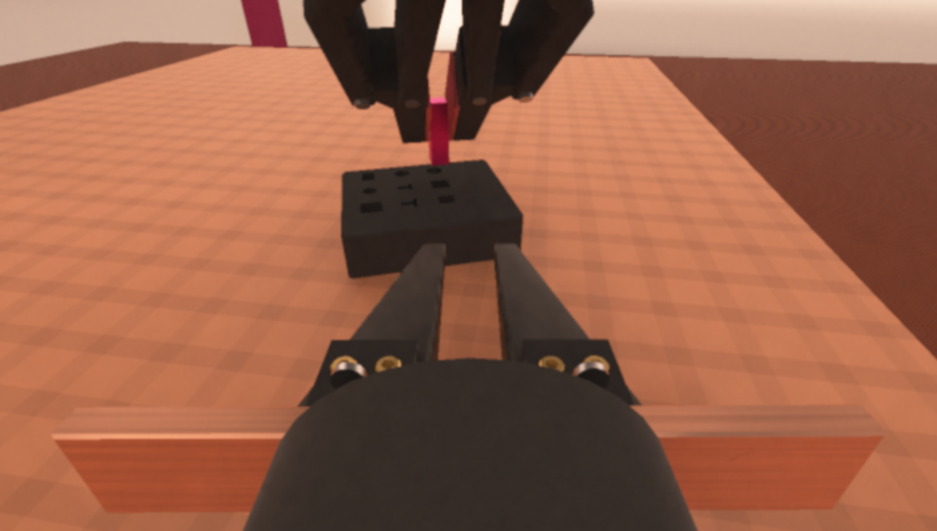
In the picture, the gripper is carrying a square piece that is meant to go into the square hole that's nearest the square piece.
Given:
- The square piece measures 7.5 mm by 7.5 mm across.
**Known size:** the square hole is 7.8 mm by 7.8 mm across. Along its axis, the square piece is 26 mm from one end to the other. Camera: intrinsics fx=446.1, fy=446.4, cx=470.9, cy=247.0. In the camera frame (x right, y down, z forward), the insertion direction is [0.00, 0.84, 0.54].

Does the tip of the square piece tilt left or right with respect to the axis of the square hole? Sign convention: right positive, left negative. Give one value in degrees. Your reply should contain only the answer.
0

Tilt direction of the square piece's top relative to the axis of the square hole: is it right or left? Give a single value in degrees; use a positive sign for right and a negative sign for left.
0

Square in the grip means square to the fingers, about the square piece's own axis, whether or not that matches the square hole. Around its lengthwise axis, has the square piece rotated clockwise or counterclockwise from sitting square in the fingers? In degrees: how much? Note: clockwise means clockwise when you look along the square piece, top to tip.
Can't tell exactly from this view: somewhere between 3° clockwise and 33° counterclockwise. A closer look or another angle would help.

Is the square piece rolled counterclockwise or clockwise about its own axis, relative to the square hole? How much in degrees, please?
Can't tell exactly from this view: probably between 17° clockwise and 19° counterclockwise. A closer look or another angle would help.
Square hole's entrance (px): (440, 184)
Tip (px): (439, 162)
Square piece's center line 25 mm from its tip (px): (436, 103)
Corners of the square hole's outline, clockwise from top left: (430, 181), (447, 179), (450, 186), (432, 188)
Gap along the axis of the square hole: 0.0102 m
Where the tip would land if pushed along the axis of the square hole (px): (440, 183)
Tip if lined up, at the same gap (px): (439, 162)
